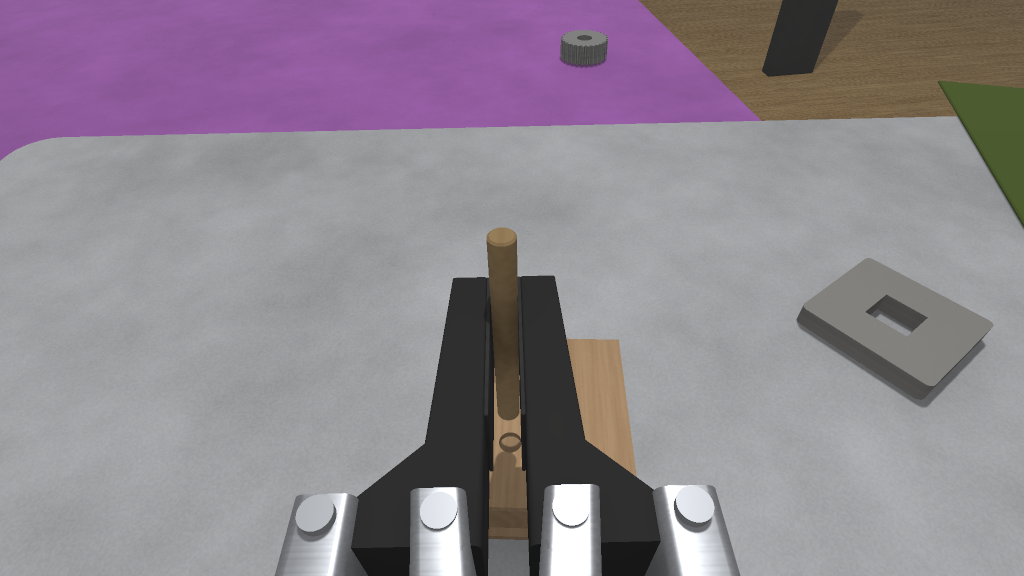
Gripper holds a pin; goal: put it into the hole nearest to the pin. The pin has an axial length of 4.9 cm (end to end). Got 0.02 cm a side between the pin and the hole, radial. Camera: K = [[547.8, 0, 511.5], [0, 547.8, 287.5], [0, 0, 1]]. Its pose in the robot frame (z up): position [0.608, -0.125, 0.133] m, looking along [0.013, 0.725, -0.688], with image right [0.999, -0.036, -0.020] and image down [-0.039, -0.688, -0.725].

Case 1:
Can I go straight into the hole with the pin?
Yes. It's lined up and straight, so slide it straight in.

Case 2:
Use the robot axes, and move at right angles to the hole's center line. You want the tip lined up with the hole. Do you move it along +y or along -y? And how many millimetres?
0.0 mm

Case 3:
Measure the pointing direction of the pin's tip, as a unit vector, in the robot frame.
[0.00, 0.00, -1.00]

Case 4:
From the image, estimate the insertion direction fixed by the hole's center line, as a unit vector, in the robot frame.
[0.00, 0.00, -1.00]

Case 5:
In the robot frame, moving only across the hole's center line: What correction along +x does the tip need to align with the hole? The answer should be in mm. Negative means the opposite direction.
0.1

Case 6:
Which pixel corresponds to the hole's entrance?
(510, 442)

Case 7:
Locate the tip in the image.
(508, 411)

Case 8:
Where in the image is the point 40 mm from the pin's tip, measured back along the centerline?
(503, 278)

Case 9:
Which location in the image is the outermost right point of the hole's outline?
(521, 441)

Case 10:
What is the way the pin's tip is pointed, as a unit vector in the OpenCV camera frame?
[0.02, 0.73, 0.69]

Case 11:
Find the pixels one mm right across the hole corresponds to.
4.2

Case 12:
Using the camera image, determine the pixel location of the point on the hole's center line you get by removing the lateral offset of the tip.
(509, 411)

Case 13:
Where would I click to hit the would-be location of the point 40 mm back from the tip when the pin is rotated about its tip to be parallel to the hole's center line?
(503, 278)

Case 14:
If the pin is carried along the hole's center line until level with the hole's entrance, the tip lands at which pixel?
(509, 442)
